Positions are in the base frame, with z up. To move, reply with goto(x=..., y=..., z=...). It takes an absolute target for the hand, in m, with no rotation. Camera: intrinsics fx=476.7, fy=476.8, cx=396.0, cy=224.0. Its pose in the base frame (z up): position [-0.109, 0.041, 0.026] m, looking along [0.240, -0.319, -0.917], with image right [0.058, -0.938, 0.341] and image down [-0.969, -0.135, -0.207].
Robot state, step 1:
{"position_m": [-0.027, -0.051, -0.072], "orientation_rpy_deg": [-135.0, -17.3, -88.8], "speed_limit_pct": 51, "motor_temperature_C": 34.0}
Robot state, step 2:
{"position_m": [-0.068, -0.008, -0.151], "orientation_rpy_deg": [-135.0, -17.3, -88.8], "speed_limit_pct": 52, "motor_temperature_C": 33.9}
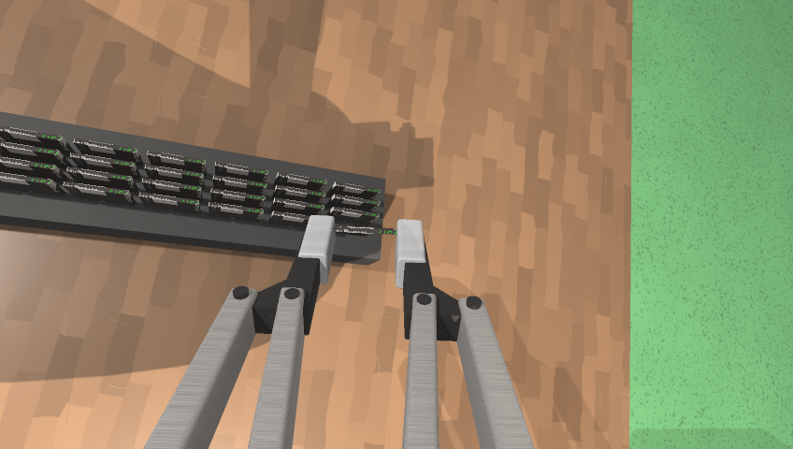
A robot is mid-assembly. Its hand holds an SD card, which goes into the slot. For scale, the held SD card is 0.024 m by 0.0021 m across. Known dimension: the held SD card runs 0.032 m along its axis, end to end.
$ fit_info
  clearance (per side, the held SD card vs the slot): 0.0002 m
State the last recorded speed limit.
52%

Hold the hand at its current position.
goto(x=-0.068, y=-0.008, z=-0.151)

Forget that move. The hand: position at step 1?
[-0.027, -0.051, -0.072]

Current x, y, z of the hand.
[-0.068, -0.008, -0.151]
